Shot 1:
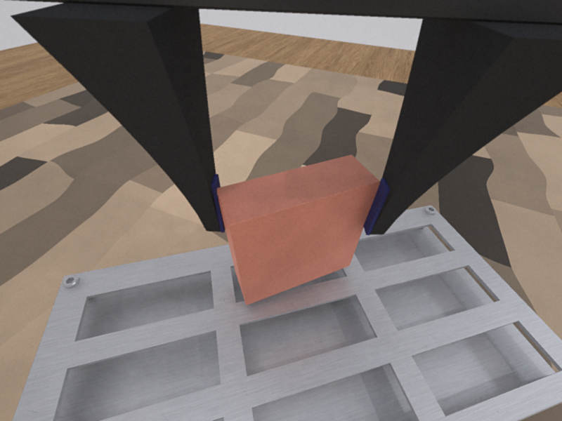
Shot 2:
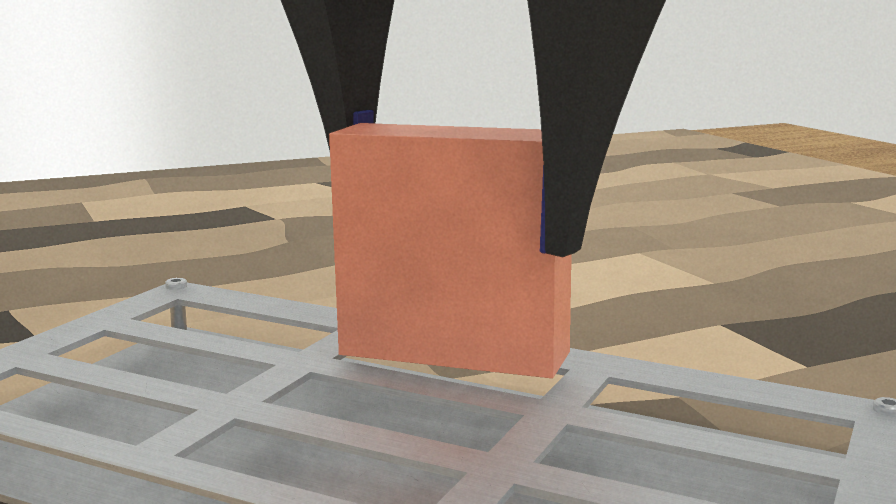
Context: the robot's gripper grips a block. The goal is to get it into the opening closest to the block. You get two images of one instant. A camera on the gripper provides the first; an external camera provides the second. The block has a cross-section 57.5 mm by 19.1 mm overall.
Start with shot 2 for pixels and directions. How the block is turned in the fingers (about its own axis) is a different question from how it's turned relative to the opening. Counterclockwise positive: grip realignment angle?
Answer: -22°
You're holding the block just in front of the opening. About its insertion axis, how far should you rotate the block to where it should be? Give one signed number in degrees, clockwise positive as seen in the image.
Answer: +7°
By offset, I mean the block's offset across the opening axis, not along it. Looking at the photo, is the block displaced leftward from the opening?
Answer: No
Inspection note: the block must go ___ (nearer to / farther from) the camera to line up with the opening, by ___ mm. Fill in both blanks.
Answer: Farther from, 2.4 mm
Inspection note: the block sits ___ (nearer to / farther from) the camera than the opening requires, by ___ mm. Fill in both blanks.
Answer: Nearer to, 2.4 mm
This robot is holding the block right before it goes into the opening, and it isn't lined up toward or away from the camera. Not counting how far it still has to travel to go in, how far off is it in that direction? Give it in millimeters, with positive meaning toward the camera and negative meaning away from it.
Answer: +2.4 mm
